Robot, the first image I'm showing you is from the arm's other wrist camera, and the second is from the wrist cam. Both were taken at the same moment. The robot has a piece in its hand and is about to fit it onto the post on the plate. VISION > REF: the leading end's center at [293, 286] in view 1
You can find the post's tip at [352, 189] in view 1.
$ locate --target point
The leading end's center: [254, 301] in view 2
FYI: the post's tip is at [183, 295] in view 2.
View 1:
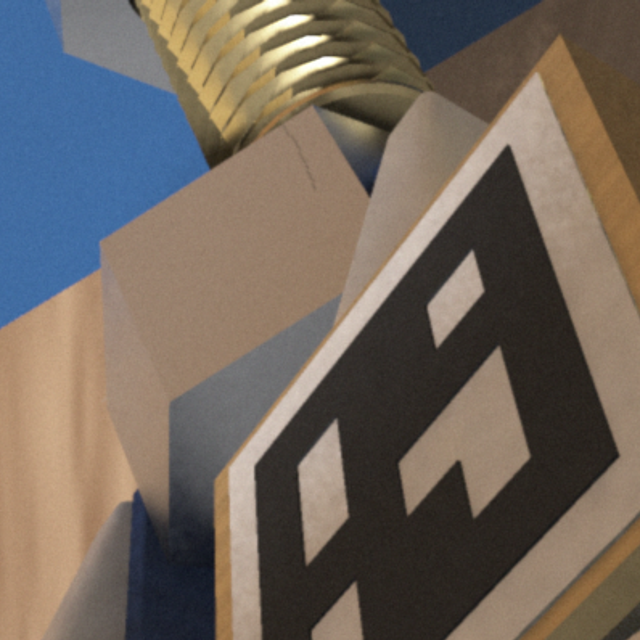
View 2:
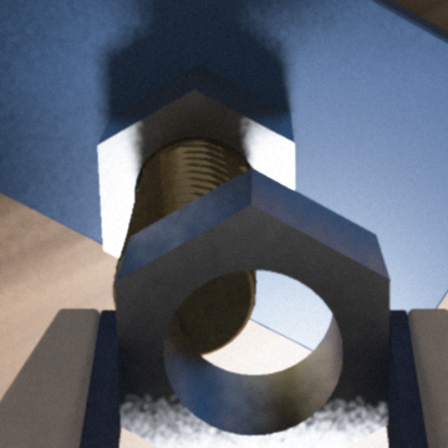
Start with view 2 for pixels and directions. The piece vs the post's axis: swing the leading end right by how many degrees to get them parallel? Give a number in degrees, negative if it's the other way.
-1

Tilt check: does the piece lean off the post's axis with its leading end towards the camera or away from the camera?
away

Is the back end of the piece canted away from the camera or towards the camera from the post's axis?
towards

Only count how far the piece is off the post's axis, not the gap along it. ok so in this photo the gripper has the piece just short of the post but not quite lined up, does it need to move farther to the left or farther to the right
farther to the left

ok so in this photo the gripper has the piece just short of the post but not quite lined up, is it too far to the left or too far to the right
too far to the right
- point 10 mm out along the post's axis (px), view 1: [407, 291]
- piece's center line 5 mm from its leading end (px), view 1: [322, 338]
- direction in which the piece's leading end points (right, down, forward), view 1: [-0.40, -0.70, 0.59]
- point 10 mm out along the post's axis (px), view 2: [177, 339]
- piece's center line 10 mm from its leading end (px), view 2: [253, 339]
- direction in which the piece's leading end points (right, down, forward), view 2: [0.01, -0.24, 0.97]
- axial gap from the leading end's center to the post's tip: 1.2 mm
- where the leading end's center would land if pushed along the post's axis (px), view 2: [254, 296]
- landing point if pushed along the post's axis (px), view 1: [288, 274]
